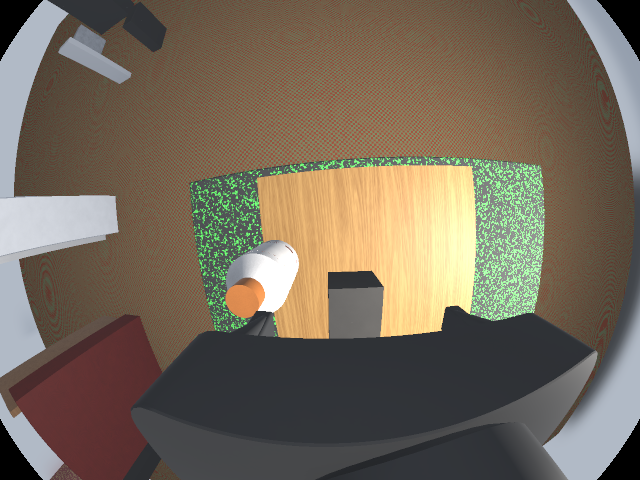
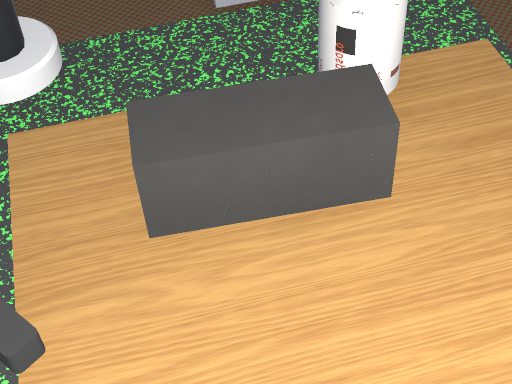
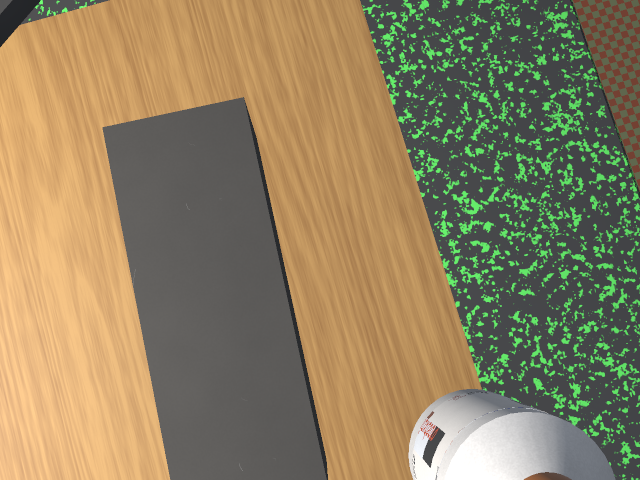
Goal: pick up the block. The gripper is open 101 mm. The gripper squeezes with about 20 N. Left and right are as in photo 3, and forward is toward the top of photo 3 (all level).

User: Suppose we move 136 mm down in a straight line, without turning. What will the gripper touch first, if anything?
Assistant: The bottle
